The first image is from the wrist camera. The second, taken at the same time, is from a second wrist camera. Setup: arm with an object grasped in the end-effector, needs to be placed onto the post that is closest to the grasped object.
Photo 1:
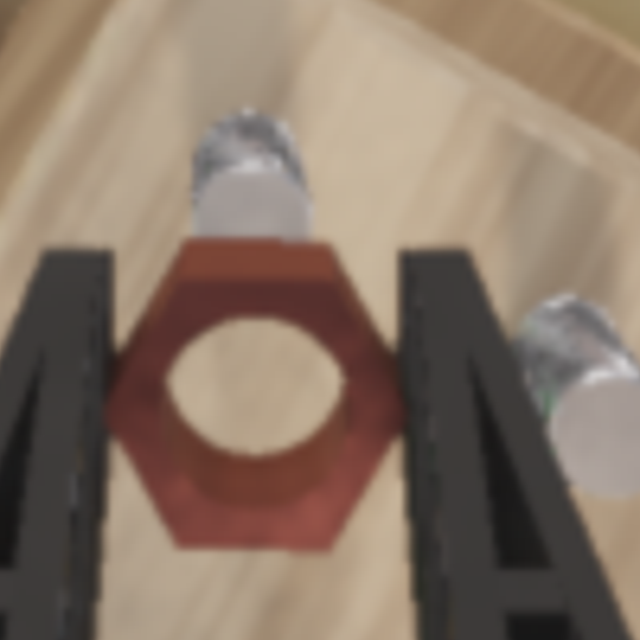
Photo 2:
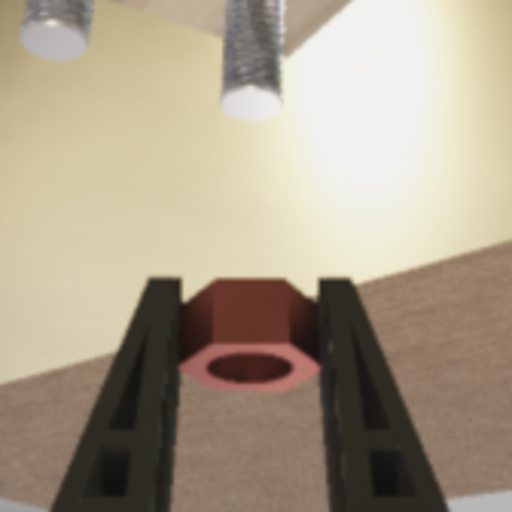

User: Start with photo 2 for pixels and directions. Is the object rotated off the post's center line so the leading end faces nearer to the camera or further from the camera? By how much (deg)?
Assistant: 3° further

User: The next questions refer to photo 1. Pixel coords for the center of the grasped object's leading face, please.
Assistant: [255, 363]

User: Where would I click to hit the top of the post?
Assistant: [253, 227]

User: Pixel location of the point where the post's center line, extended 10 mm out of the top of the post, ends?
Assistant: [257, 270]

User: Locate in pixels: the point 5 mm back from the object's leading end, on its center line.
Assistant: [255, 400]

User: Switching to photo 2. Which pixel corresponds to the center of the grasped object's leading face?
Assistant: [250, 302]

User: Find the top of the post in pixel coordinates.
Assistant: [251, 105]

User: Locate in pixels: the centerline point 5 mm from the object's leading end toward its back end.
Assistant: [250, 350]

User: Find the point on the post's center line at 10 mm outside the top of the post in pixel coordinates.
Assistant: [249, 181]

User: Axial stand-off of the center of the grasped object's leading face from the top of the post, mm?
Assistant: 24 mm

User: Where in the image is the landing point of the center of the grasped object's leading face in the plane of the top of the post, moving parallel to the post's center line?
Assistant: [255, 101]

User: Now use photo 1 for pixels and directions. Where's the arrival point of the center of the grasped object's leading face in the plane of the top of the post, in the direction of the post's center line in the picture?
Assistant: [245, 242]
